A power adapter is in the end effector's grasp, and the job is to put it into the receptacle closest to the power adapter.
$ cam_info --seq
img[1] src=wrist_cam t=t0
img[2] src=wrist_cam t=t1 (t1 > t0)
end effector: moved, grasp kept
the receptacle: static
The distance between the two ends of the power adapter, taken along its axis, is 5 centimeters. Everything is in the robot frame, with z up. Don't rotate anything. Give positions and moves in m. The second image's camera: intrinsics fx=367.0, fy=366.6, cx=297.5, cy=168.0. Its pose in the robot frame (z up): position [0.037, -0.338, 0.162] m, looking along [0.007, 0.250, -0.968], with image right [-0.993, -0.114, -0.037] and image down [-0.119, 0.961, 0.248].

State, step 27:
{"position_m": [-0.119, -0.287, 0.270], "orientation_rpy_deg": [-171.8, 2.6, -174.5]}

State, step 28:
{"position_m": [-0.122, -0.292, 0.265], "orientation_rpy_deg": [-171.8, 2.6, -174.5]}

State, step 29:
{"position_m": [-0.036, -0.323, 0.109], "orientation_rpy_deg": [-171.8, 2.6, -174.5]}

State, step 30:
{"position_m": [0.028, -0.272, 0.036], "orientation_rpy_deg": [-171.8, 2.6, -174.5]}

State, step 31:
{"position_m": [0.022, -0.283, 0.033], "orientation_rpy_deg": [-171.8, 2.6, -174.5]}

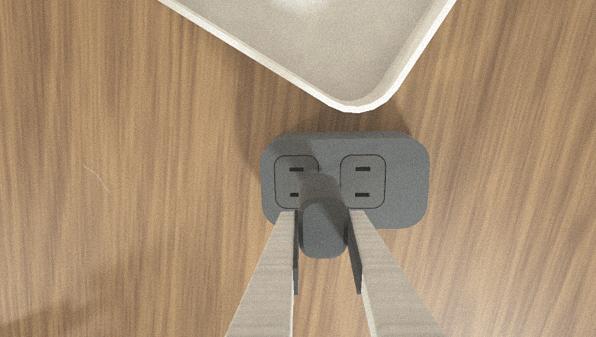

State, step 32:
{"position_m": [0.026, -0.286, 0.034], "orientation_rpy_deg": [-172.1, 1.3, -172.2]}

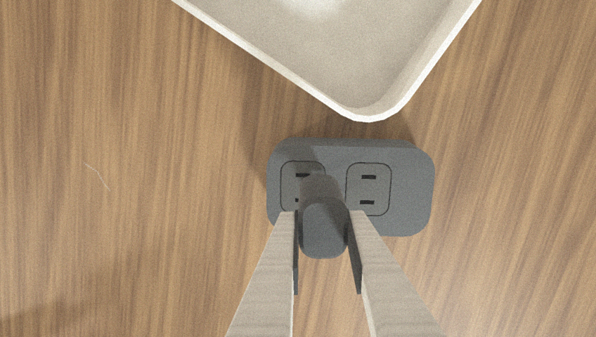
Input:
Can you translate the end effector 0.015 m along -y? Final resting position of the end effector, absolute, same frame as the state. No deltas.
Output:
[0.026, -0.301, 0.034]
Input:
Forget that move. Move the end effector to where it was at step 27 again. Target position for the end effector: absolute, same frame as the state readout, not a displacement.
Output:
[-0.119, -0.287, 0.270]
